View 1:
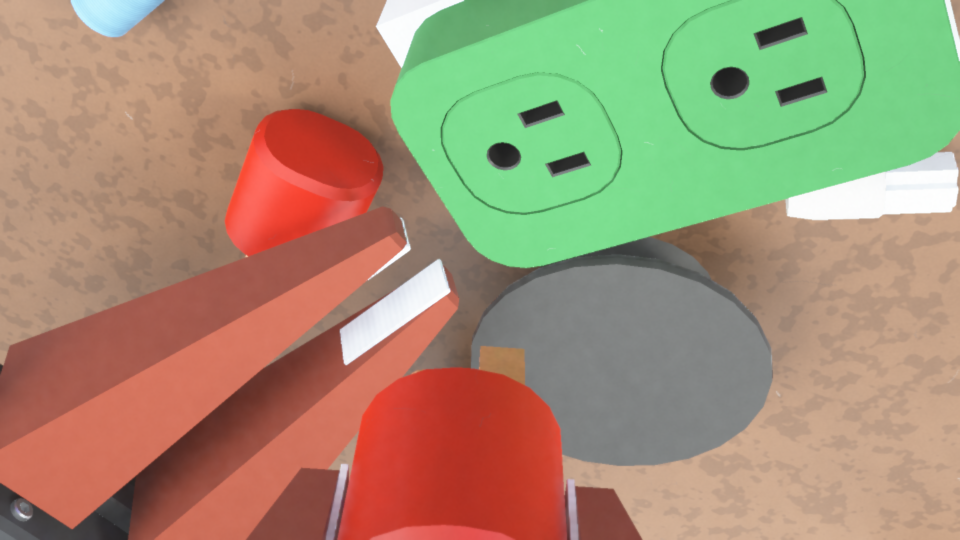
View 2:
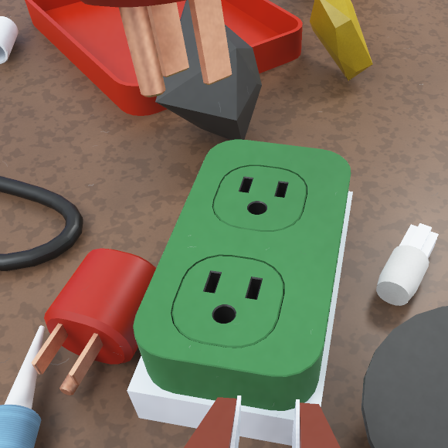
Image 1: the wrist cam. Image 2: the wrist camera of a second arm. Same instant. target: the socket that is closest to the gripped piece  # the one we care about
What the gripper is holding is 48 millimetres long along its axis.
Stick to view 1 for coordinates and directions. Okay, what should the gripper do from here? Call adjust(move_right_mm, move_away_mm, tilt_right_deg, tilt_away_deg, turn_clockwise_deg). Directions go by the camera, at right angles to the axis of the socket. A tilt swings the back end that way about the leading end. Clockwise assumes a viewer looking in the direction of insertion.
adjust(3.6, 5.1, -5, 14, -30)
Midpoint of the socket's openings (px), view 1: [530, 147]
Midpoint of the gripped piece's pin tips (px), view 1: [464, 383]
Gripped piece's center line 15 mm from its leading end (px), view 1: [459, 450]
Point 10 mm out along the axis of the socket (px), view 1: [525, 179]
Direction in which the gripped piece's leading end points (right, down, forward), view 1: [0.03, -0.50, 0.86]
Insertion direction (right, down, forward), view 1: [0.14, -0.68, 0.72]
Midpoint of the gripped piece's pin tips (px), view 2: [177, 84]
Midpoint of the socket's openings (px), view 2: [229, 298]
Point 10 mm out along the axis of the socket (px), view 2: [226, 275]
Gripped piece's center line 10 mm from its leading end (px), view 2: [165, 28]
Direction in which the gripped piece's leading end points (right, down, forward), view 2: [0.10, 0.78, 0.62]
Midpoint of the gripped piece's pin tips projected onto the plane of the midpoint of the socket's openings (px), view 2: [208, 295]
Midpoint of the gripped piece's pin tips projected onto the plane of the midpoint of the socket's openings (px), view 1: [516, 123]
